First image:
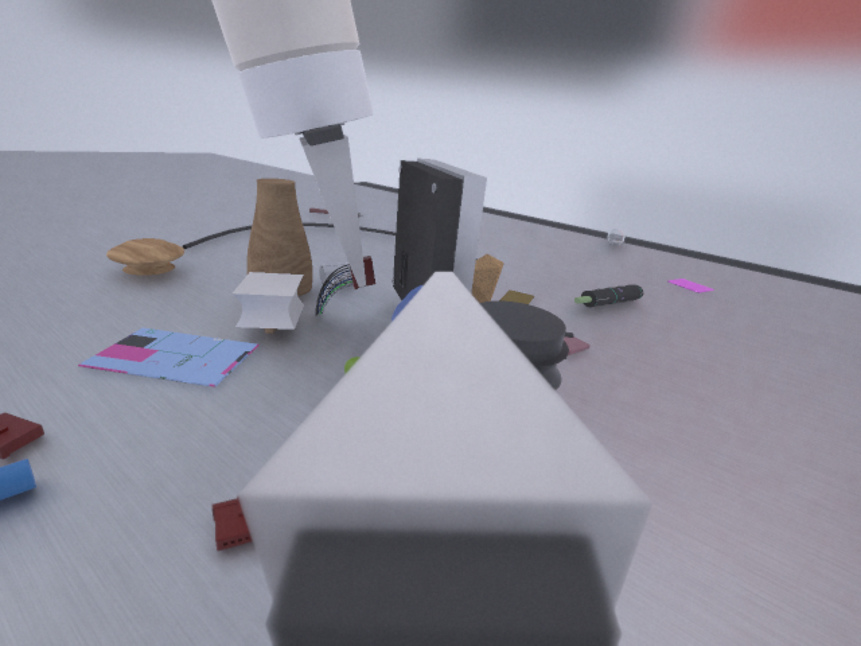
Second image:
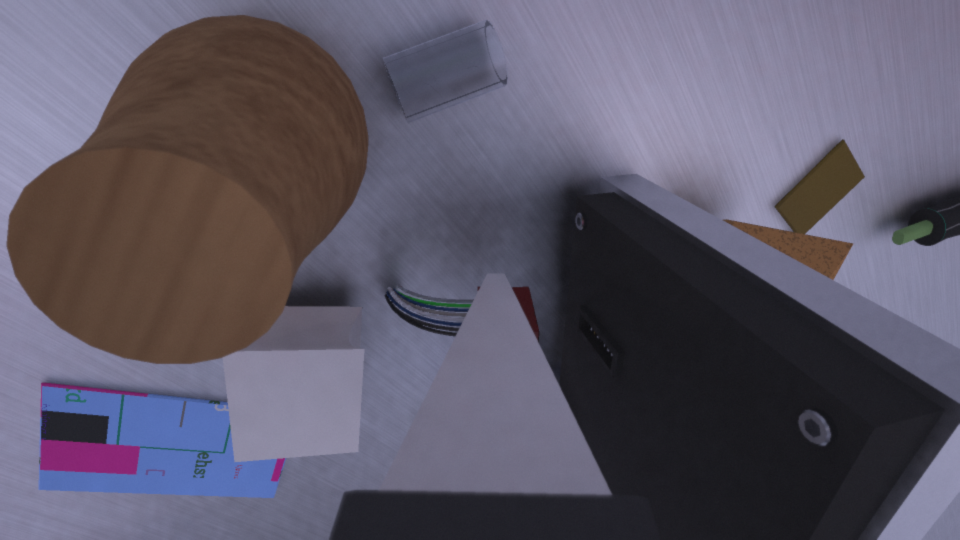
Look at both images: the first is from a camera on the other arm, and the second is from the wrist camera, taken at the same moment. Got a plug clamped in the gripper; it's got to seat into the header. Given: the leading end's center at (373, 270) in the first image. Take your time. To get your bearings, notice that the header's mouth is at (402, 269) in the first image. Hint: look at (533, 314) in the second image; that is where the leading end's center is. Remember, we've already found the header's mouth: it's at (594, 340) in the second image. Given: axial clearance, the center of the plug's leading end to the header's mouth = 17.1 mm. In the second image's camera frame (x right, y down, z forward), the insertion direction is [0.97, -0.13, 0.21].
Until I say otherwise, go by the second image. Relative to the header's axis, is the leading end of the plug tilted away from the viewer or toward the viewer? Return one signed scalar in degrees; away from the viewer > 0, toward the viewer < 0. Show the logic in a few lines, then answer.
Leading end at (533, 314)
10 mm back along its center line: (496, 316)
If it were straight, that would be at (497, 320)
The difference has a component of 1.5 px away from the viewer
At about 0.88 px/mm, that's 1.5 / 0.88 = 1.7 mm
Its rear end leans asin(1.7 / 10) = 10° that way, so its leading end points toward the viewer
Final answer: -10

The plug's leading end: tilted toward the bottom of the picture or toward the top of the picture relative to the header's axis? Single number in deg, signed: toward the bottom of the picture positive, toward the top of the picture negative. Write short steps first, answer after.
Leading end at (533, 314)
10 mm back along its center line: (496, 316)
If it were straight, that would be at (497, 320)
The difference has a component of 4.3 px toward the top of the picture
At about 3.82 px/mm, that's 4.3 / 3.82 = 1.1 mm
Its rear end leans asin(1.1 / 10) = 6° that way, so its leading end points toward the bottom of the picture
Final answer: 6

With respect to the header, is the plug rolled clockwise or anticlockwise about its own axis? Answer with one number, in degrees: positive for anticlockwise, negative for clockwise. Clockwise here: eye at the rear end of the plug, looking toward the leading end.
-5

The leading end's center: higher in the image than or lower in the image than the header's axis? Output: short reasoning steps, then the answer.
Leading end at (533, 314), header at (594, 340)
Gap along the axis ≈ 17.1 mm
Pushed straight in, it lands at (592, 304)
Its miss has a component of 34.9 px toward the top of the picture
Scale that way ≈ 3.66 px/mm
Offset = 34.9 / 3.66 = 9.5 mm
Final answer: higher

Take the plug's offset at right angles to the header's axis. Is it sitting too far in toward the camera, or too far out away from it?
Too far in toward the camera

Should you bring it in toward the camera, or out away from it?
Out away from it

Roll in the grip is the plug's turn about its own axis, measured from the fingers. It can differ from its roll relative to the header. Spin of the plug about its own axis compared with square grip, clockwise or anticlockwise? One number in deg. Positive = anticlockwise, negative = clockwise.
-5
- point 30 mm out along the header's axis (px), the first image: (355, 269)
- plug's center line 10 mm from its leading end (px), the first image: (358, 273)
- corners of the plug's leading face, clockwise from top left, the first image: (370, 255), (371, 258), (375, 284), (374, 281)
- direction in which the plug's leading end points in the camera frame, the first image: [0.95, -0.22, 0.22]
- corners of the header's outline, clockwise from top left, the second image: (580, 313), (612, 354), (610, 370), (578, 327)
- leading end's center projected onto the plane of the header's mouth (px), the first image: (398, 269)

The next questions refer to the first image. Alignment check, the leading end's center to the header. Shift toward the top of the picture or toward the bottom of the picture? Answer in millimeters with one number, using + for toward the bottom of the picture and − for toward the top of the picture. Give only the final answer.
-0.1
